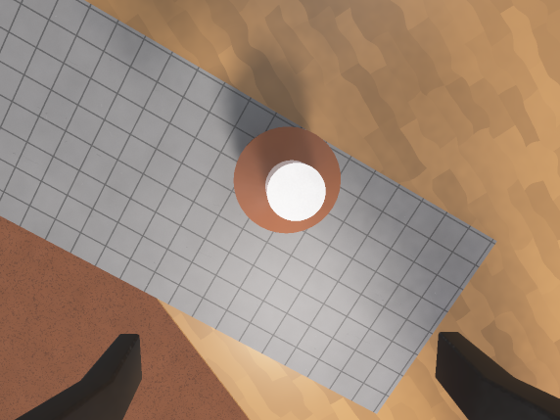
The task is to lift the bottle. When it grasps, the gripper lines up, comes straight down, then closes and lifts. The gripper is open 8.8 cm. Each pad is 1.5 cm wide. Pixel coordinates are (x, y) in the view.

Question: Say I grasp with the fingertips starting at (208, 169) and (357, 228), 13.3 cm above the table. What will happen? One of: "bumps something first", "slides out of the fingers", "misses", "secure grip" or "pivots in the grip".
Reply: secure grip
